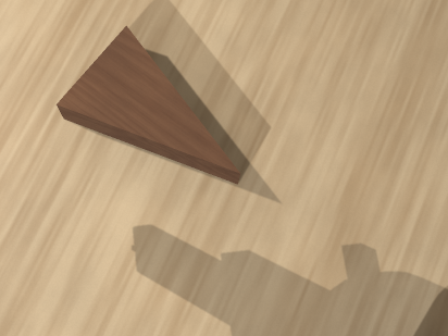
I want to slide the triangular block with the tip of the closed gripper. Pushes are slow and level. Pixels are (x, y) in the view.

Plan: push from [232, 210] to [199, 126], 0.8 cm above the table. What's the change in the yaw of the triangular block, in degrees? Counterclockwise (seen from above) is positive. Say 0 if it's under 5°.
33

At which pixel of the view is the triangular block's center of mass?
[141, 107]

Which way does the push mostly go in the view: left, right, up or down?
up
